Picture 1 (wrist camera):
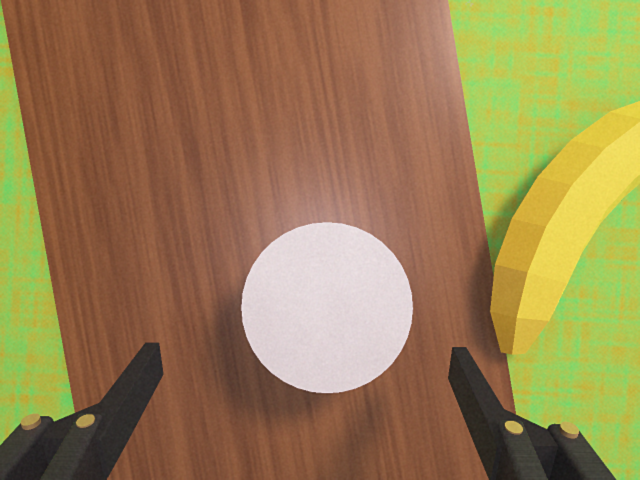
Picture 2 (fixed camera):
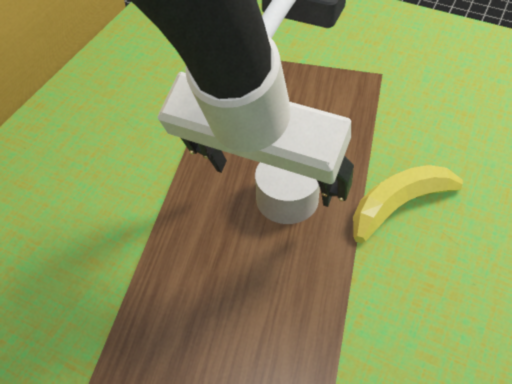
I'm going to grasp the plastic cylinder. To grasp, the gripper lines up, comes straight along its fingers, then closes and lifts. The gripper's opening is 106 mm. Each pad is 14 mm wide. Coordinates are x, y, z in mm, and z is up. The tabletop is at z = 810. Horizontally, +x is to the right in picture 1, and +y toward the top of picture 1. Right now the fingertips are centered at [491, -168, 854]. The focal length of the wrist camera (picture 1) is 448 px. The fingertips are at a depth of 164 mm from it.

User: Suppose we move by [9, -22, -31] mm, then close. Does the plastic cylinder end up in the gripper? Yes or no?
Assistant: No

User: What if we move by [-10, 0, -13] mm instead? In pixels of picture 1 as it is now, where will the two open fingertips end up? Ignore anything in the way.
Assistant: [147, 349] and [415, 353]

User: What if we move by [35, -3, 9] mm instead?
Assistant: [252, 375] and [557, 380]
